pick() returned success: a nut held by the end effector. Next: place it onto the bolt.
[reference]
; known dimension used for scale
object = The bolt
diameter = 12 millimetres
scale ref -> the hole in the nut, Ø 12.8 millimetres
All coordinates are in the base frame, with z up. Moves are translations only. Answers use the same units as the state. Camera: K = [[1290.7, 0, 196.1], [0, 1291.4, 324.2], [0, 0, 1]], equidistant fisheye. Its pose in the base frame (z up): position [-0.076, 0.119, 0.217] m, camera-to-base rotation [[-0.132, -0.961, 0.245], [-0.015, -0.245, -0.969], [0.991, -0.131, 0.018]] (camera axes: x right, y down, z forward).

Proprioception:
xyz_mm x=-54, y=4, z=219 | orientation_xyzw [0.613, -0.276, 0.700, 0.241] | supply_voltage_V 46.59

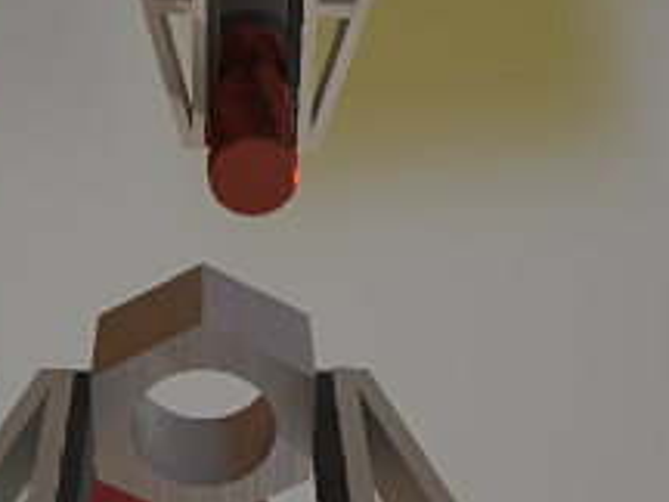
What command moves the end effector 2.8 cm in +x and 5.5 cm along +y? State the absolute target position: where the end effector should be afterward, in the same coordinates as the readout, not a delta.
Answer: x=-26, y=59, z=219

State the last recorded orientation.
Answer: [0.613, -0.276, 0.700, 0.241]

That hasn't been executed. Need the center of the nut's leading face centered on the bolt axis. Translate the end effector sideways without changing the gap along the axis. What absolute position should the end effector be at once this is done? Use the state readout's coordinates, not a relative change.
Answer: x=-59, y=0, z=223
